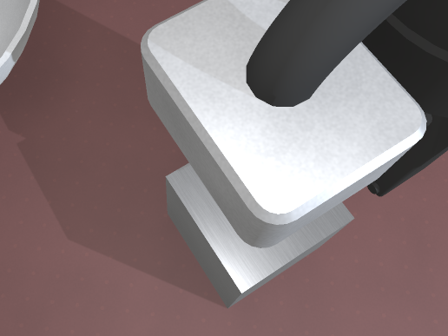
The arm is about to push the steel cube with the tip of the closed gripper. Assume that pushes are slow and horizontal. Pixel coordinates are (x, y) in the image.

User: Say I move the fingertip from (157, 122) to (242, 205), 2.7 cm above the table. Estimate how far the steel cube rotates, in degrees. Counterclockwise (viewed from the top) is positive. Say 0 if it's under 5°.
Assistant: 0
